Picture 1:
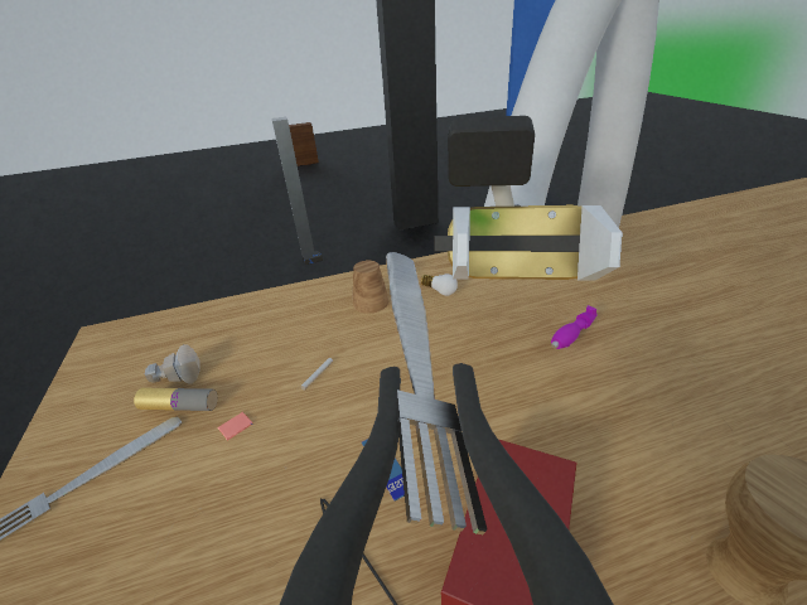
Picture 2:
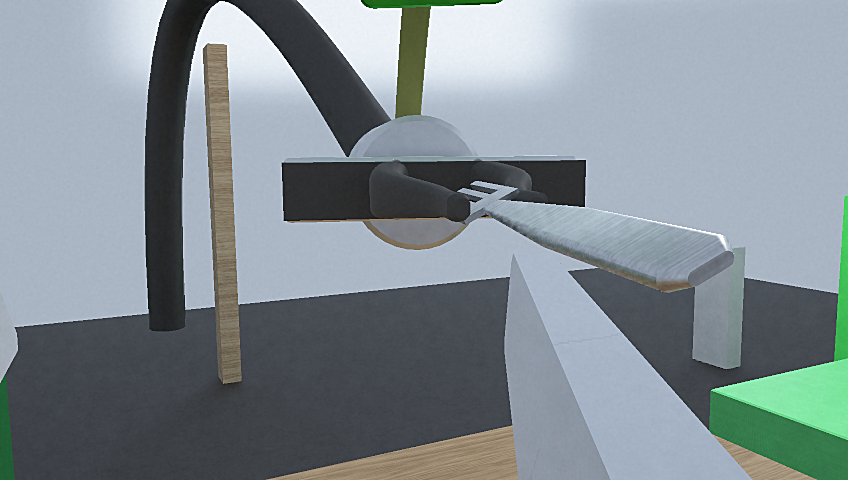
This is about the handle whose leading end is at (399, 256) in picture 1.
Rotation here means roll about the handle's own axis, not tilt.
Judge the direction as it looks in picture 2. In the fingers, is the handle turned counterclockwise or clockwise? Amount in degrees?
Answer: 26.6° counterclockwise

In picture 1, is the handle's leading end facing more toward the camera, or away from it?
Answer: away
